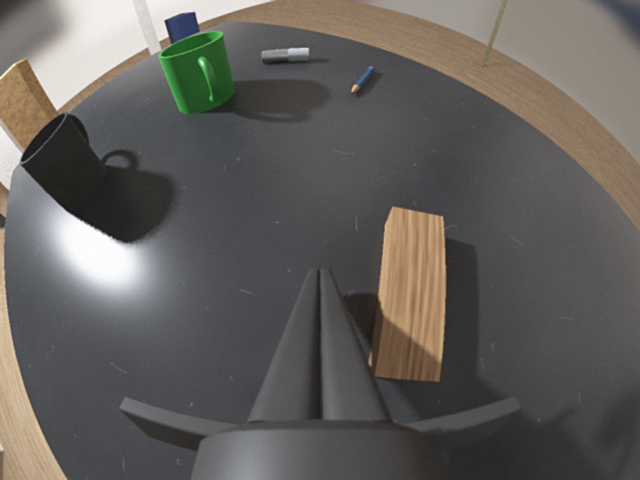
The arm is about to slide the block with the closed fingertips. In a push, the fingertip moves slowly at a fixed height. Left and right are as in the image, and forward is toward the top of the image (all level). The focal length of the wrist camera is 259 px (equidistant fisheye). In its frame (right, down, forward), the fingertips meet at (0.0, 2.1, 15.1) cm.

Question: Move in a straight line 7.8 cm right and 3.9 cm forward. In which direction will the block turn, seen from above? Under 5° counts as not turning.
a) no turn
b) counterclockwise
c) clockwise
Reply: c
